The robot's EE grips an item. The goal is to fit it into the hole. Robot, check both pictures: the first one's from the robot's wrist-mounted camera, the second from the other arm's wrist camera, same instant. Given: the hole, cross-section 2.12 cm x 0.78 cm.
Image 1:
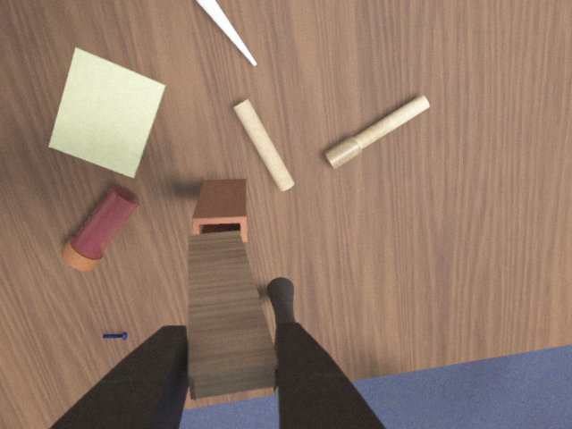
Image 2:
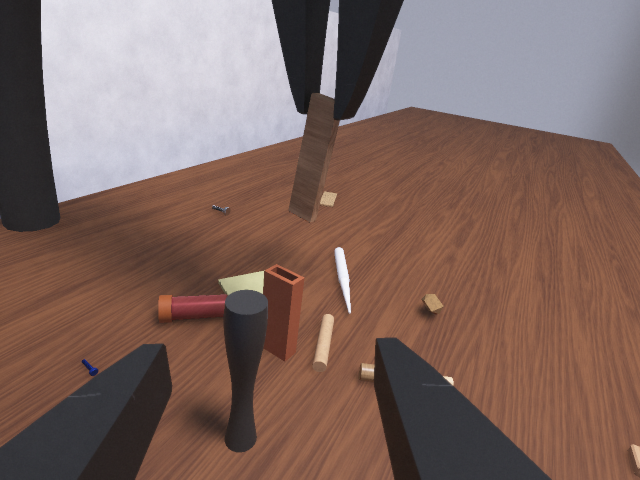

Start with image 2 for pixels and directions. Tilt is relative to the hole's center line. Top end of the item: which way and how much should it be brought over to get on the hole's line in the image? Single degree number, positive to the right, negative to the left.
-5.6°
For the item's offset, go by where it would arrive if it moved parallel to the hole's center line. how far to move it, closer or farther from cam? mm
closer, 10.3 mm
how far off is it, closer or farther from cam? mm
farther, 10.3 mm
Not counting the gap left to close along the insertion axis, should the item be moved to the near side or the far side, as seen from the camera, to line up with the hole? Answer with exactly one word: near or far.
near
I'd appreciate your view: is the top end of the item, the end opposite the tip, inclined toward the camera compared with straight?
Yes
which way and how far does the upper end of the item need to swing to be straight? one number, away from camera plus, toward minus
+4.1°
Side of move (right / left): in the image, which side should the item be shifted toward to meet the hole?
Left
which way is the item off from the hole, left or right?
right
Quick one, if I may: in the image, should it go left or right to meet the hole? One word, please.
left
